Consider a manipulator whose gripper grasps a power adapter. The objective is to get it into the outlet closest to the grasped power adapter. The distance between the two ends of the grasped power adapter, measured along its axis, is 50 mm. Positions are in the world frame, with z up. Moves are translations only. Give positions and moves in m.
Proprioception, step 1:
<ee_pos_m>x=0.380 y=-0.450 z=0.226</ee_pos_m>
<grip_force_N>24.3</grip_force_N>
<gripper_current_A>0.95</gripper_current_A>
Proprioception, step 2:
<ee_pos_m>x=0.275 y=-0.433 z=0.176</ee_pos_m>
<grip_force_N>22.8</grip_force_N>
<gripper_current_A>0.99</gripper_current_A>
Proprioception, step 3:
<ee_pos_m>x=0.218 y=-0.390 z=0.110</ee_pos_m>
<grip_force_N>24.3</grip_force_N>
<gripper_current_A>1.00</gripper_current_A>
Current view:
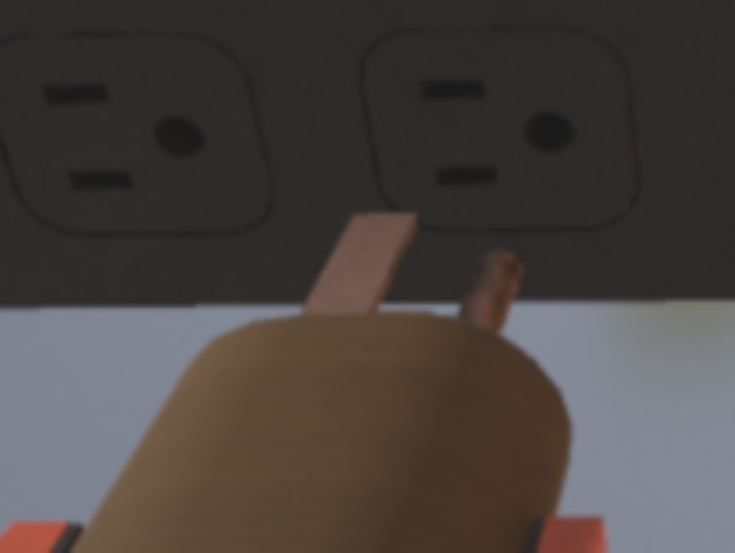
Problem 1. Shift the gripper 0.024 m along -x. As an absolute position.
x=0.194 y=-0.390 z=0.110
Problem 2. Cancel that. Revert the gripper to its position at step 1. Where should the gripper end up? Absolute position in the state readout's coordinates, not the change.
x=0.380 y=-0.450 z=0.226
